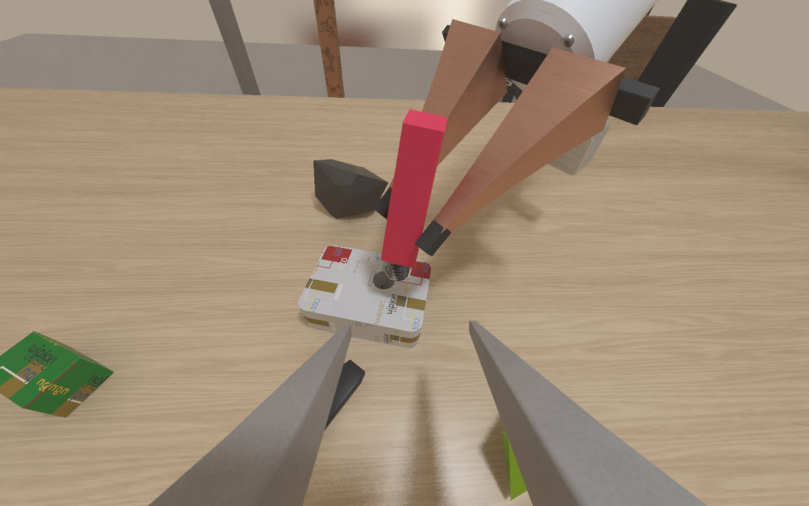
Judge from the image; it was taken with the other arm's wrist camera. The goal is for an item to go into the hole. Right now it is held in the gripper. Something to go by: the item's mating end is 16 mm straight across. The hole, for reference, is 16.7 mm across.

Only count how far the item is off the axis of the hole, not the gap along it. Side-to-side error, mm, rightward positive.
8.8 mm
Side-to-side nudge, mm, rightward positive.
-8.8 mm
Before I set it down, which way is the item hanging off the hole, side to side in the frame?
Right
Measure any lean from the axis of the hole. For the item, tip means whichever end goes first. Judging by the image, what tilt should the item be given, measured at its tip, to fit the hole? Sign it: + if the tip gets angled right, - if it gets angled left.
6°
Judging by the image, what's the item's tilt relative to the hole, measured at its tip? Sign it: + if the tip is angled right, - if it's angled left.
-6°
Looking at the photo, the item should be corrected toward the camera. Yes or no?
No
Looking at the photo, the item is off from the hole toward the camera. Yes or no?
Yes
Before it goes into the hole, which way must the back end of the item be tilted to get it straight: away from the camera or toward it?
The back end must be tilted 4° toward the camera.
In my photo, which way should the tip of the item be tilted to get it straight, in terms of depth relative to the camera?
Away from the camera
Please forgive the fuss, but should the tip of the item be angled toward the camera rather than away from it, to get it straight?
No
